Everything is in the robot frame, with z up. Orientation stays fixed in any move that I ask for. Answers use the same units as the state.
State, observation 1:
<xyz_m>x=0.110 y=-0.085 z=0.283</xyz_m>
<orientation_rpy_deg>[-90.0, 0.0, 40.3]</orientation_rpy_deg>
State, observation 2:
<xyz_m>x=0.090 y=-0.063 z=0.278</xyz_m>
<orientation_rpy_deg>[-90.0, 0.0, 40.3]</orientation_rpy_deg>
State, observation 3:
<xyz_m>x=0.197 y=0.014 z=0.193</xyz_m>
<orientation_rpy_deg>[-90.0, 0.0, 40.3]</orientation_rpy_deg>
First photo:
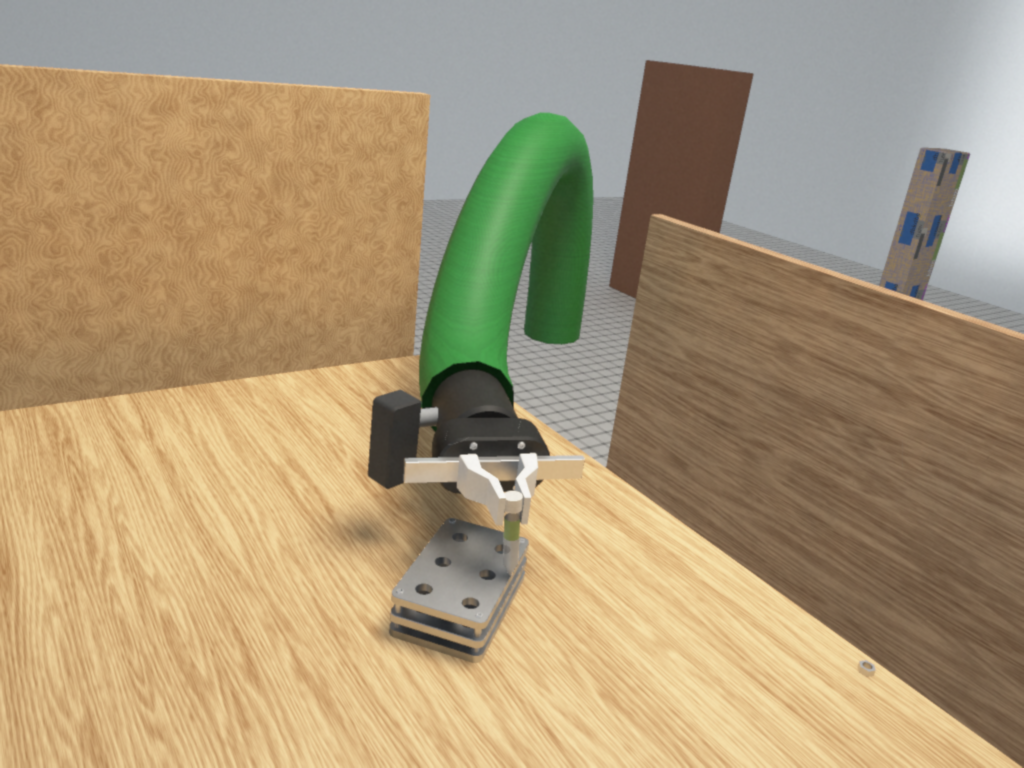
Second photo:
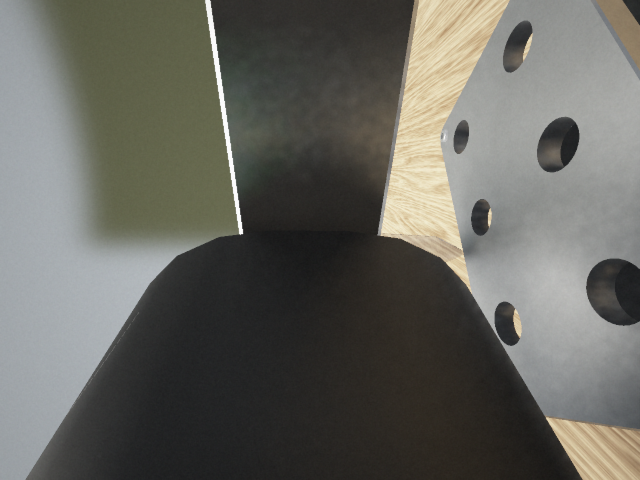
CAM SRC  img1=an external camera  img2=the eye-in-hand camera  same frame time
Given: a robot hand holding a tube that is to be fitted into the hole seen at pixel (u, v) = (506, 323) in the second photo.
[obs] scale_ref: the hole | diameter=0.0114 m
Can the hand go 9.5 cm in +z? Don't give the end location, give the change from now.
x=0.000 y=0.000 z=0.095
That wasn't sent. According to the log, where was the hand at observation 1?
x=0.110 y=-0.085 z=0.283
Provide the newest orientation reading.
[-90.0, 0.0, 40.3]
